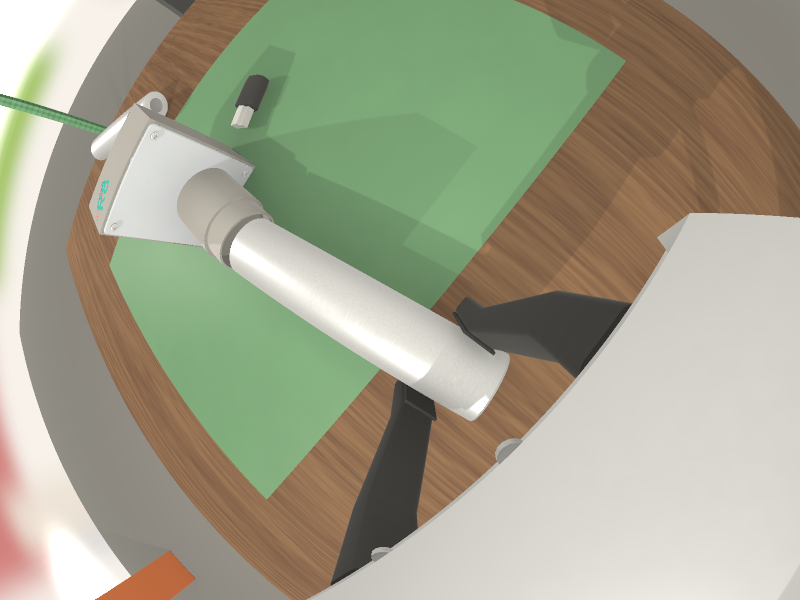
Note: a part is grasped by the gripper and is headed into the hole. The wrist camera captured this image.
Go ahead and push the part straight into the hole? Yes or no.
No. Tilt the part's rear end 9 deg toward the bottom of the picture and 3 deg away from the viewer, pivoting on its tip. Move the part 2 mm away from the viewer. Then push it straight in.
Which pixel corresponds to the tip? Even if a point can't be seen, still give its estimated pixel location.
(252, 246)
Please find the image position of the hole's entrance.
(248, 241)
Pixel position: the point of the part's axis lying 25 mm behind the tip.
(285, 267)
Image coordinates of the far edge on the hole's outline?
(260, 254)
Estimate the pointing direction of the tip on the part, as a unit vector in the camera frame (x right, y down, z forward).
[-0.85, -0.48, 0.20]
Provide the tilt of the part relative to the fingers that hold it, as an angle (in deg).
72
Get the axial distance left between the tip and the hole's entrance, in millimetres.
6
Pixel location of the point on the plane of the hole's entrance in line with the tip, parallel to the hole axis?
(246, 240)
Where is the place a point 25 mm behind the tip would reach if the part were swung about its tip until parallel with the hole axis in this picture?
(281, 274)
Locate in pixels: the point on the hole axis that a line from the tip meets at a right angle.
(254, 248)
